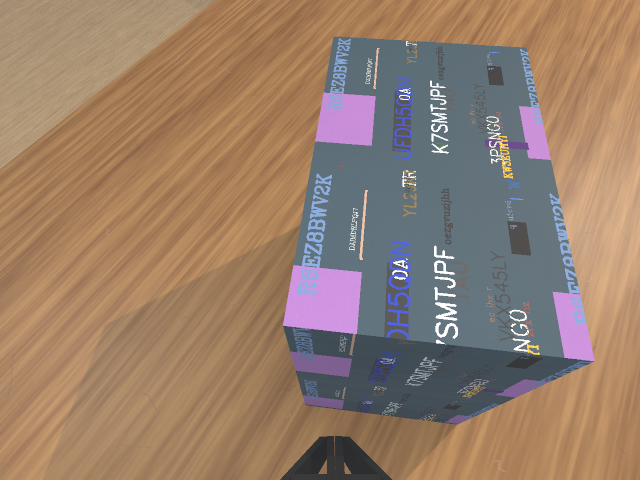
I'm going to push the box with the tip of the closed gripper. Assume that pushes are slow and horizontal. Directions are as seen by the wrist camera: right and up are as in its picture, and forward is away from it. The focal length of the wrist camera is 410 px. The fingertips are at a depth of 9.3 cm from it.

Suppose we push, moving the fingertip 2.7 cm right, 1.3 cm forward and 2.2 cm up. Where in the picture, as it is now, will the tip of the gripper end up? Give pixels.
[435, 335]

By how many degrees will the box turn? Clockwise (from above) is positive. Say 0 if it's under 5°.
-11
